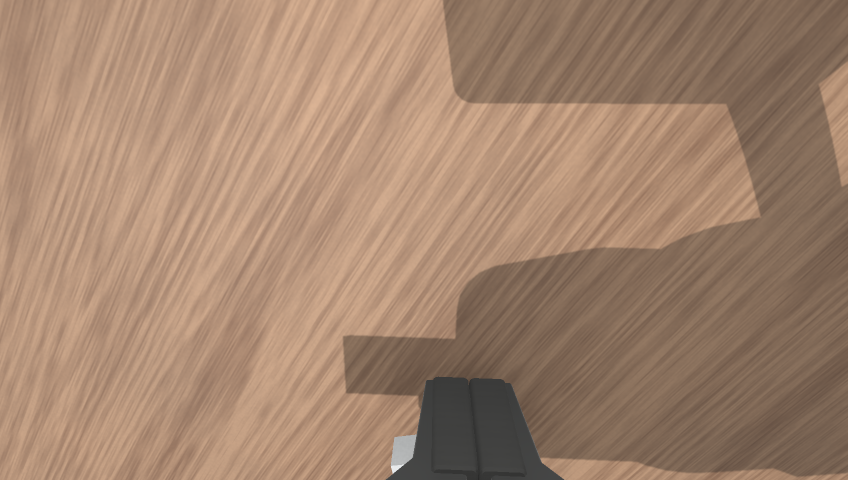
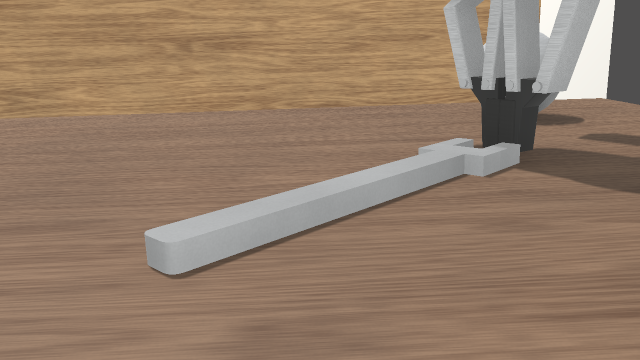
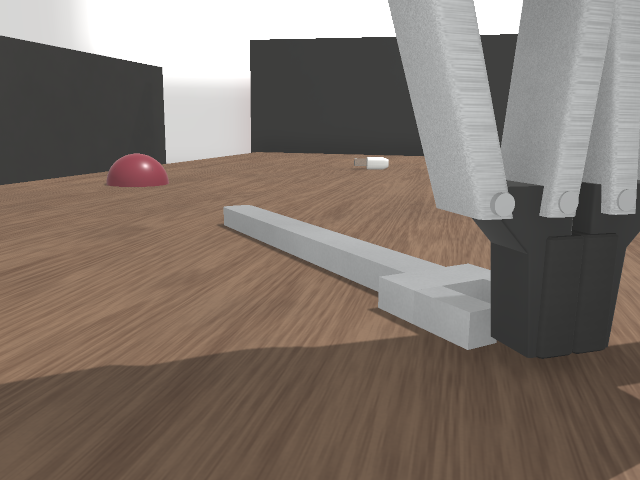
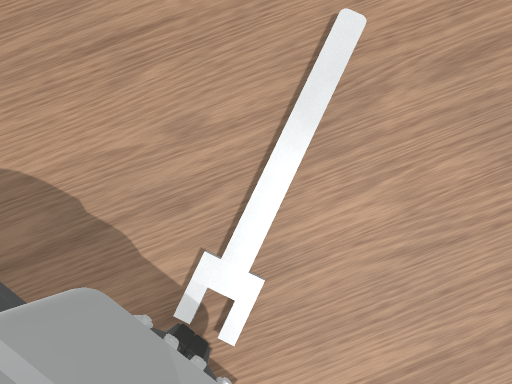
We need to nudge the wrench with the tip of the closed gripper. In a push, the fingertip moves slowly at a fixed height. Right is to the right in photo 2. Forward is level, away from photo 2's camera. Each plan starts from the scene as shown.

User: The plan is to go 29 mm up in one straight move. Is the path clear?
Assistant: Yes.

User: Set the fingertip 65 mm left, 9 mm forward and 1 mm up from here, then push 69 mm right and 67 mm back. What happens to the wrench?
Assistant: It slides, and turns clockwise by about 35° (seen from above).

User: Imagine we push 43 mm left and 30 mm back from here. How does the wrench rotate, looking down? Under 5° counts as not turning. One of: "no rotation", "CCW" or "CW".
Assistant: no rotation

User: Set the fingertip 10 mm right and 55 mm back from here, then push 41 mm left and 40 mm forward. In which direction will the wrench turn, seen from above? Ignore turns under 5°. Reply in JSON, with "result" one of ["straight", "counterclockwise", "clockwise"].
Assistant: {"result": "counterclockwise"}

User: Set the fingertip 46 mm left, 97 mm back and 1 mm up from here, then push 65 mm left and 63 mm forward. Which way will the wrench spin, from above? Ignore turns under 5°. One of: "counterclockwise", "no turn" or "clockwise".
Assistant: clockwise

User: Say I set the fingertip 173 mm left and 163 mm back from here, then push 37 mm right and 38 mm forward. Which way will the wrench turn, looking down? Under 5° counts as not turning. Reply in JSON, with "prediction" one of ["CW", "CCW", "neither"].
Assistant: {"prediction": "neither"}

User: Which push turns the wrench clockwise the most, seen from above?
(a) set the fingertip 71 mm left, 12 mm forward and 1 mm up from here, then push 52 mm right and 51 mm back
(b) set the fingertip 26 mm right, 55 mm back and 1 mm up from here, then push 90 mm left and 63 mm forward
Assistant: (a)
